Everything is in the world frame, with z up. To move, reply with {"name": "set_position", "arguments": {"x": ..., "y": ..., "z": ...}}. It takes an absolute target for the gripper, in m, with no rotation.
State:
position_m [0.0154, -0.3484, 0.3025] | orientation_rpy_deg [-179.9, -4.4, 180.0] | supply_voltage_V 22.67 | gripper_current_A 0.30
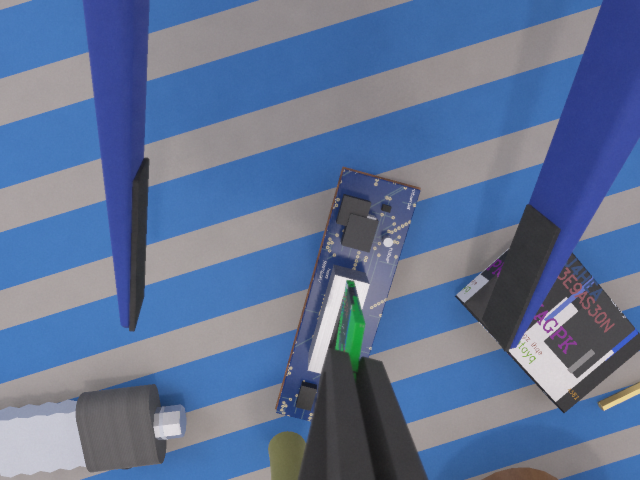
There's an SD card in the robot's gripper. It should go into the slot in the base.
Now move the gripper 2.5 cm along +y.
{"name": "set_position", "arguments": {"x": 0.0154, "y": -0.3234, "z": 0.3025}}

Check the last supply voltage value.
22.67 V
